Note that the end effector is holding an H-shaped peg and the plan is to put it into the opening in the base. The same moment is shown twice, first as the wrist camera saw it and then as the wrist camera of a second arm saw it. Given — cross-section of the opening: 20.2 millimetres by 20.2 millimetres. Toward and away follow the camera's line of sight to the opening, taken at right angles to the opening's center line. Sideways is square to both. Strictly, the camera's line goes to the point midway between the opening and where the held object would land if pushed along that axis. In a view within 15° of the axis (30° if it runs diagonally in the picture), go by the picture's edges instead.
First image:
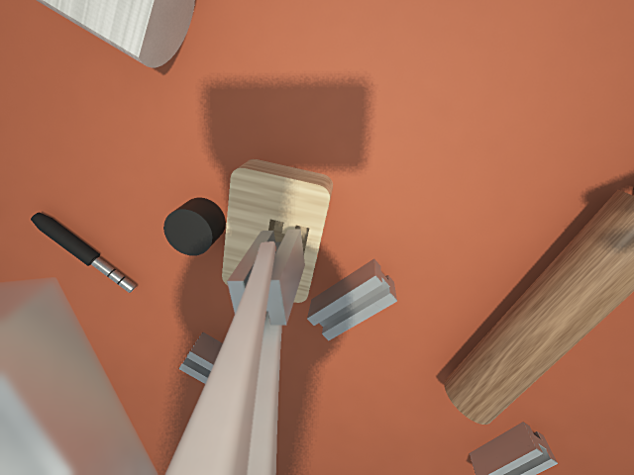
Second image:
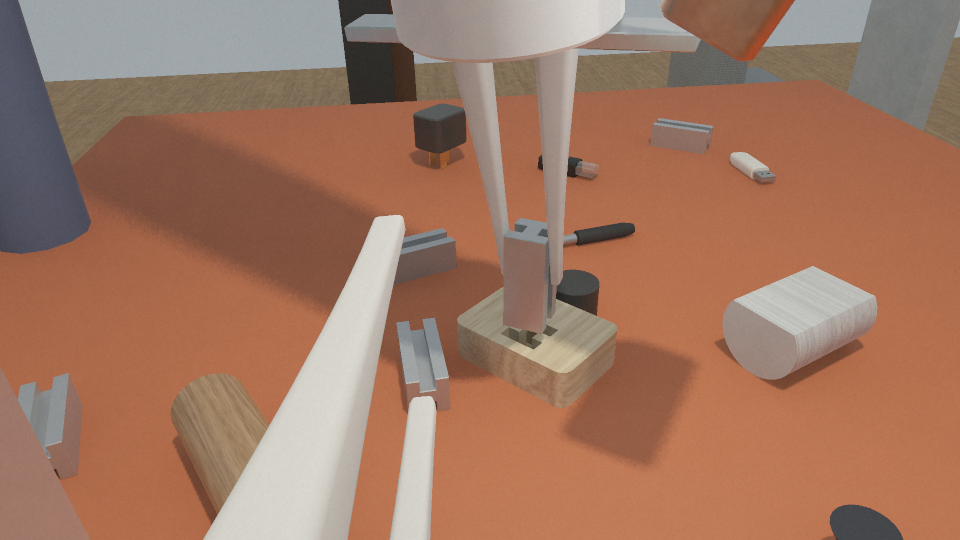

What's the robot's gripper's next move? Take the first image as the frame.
Roll the H-shaped peg 16.8° clockwise, as seen from its tail end. Then guide it straight in.
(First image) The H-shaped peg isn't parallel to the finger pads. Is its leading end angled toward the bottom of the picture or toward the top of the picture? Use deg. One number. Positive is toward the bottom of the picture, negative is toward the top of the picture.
+2.8
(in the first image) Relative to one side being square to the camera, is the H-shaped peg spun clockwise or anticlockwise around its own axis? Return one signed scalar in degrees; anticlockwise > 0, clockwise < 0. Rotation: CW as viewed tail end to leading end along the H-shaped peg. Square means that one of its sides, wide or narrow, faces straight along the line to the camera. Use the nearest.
+30.4
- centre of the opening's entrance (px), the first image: (286, 241)
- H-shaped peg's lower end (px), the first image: (283, 247)
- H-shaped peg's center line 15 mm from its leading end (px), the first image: (276, 262)
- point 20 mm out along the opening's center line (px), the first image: (278, 259)
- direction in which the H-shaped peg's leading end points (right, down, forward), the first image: [0.13, -0.42, 0.90]
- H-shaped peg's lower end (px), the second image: (529, 318)
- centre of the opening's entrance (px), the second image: (529, 331)
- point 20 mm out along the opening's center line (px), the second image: (530, 297)
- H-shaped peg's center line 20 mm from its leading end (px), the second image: (530, 283)
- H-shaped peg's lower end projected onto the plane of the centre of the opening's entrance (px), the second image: (529, 331)
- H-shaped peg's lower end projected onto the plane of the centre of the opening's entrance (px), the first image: (286, 241)
